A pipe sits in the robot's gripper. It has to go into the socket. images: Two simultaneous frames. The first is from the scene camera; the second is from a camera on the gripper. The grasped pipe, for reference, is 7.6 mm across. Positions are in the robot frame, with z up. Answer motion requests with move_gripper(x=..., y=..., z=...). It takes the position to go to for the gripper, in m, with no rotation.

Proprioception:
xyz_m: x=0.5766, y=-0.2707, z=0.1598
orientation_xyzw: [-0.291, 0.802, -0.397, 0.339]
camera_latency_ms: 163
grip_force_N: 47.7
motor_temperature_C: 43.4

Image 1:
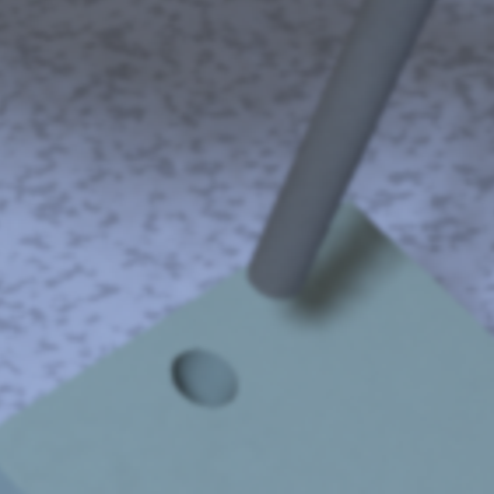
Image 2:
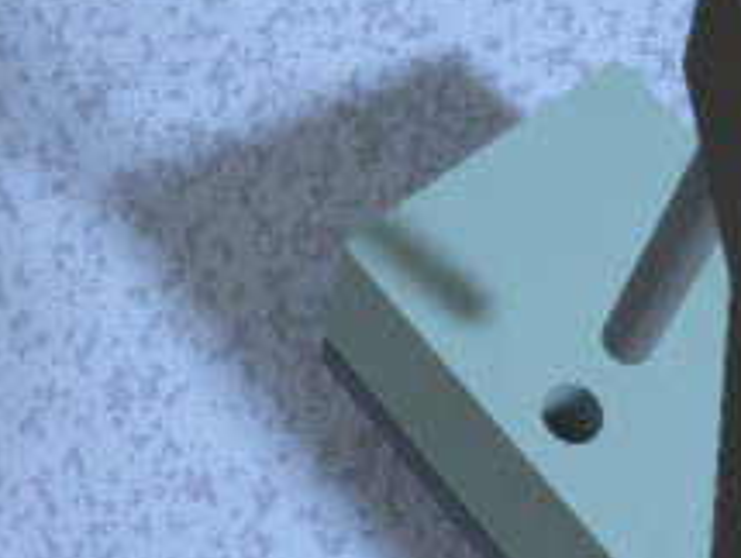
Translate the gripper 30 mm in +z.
move_gripper(x=0.5766, y=-0.2707, z=0.1898)
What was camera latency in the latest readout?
163 ms
